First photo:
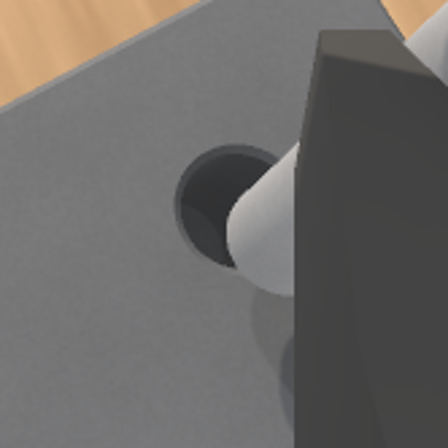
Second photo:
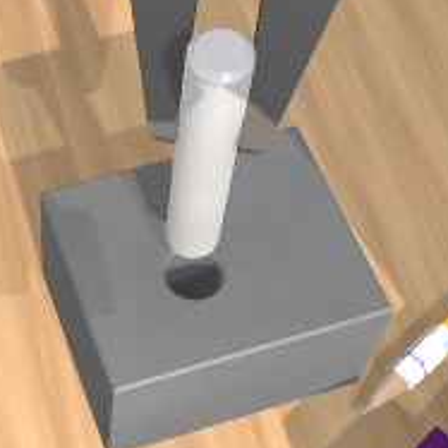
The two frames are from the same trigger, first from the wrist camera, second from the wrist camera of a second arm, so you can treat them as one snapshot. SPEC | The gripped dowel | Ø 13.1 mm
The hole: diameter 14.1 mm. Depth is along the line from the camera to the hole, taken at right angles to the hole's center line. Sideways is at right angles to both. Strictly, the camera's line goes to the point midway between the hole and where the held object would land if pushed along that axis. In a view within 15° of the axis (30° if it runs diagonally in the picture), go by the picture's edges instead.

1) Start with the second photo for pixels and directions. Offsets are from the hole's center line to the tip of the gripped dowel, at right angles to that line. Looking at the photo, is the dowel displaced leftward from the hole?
Yes
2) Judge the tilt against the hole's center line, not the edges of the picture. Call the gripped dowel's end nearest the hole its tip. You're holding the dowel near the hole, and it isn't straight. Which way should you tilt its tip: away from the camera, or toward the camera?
toward
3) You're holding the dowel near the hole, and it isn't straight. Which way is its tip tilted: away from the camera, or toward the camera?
away
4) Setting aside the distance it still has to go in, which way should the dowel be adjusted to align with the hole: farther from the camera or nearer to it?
Nearer
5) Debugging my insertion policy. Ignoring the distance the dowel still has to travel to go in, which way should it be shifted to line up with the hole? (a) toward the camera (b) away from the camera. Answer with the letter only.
a
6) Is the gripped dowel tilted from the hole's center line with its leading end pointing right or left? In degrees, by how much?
Right, 1 degree
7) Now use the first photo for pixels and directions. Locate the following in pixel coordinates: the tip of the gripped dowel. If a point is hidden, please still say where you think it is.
(280, 241)
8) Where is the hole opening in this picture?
(241, 209)
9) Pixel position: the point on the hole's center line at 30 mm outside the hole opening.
(320, 160)
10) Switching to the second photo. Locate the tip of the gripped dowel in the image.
(191, 236)
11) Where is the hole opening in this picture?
(193, 272)
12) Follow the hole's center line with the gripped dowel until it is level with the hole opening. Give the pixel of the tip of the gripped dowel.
(188, 254)
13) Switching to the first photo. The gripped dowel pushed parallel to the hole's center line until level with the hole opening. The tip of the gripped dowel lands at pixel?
(259, 251)
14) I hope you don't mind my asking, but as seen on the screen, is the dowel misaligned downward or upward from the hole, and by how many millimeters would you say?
Downward, 5.4 mm
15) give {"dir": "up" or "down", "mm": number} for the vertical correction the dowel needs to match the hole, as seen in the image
{"dir": "up", "mm": 5.4}
